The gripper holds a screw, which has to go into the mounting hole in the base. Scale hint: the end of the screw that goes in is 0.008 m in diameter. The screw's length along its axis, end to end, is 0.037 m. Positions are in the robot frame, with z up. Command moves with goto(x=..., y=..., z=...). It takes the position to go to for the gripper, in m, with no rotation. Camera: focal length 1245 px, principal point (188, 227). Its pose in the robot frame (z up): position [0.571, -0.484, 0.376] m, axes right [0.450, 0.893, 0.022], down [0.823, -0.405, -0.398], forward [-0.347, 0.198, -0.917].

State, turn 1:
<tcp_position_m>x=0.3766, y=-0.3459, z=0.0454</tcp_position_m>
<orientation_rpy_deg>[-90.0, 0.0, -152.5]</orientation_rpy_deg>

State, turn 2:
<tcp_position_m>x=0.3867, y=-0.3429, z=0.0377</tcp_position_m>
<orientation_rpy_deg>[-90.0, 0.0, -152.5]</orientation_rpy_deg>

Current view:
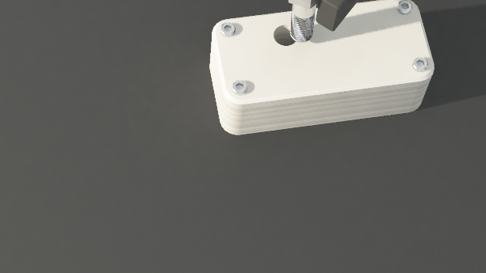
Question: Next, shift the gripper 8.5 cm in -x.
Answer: goto(x=0.3017, y=-0.3429, z=0.0377)
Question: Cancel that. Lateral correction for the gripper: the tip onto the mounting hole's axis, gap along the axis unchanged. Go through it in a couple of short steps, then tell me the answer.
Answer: Now at x=0.3867, y=-0.3429, z=0.0377
Move by x=-0.0032, y=-0.0042, z=0.0000
x: 0.3867 - 0.0032 = 0.3835
y: -0.3429 - 0.0042 = -0.3471
z: 0.0377 + 0.0000 = 0.0377
Final answer: goto(x=0.3835, y=-0.3471, z=0.0377)
